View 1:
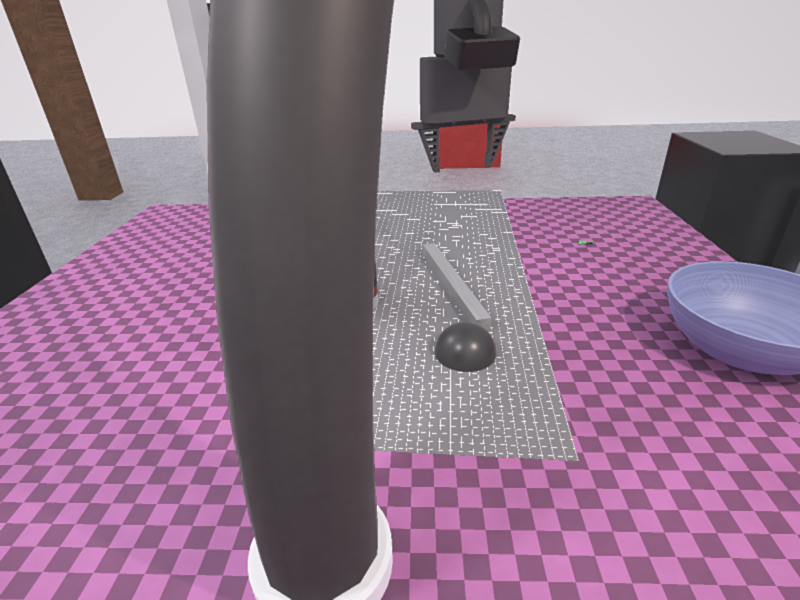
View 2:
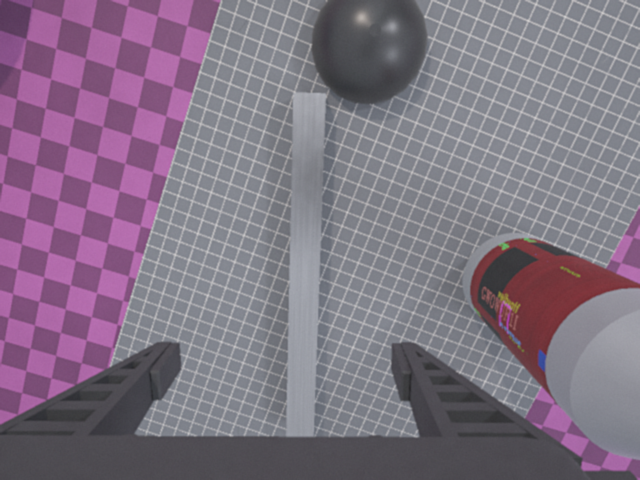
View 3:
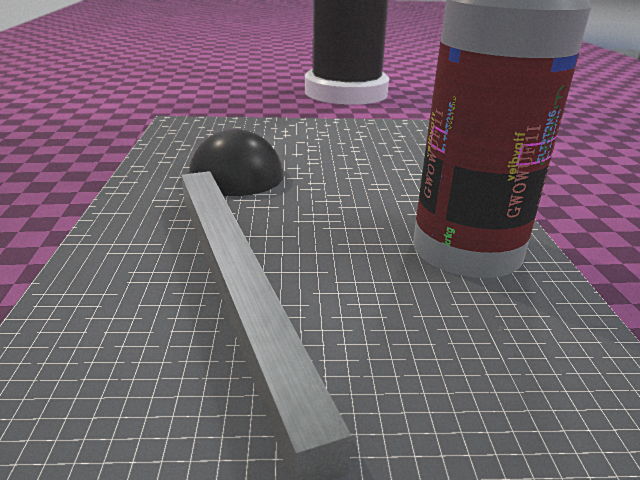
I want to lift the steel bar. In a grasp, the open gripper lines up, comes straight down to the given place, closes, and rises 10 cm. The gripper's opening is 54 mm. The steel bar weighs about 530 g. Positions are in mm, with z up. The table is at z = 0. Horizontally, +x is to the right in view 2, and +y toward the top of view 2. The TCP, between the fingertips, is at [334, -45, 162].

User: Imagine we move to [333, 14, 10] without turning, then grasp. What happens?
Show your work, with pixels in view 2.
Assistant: Open fingertips: [257, 133] and [352, 132]
Their height above the table: 10 mm
Way in: clear.
The fingers overlap it by 8 mm from their tips.
Width at the pads: 16 mm
Once gripped, the pads press on it head-on.
Weight: about 530 g
Center of mass: [304, 276], 85 mm horizontally from the middle of where it's gripped
That's more twist than the pads can resist.
Answer: It swings in the fingers, since they grip too far from its center of mass.

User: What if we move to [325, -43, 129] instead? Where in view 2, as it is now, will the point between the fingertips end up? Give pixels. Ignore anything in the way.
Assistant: [267, 302]

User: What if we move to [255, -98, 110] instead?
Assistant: [102, 414]

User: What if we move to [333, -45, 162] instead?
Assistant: [280, 355]

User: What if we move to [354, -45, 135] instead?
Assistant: [357, 315]

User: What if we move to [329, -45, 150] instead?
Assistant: [273, 334]

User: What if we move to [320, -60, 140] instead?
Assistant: [246, 367]

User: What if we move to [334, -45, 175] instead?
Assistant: [281, 380]

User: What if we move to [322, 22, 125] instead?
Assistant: [253, 97]
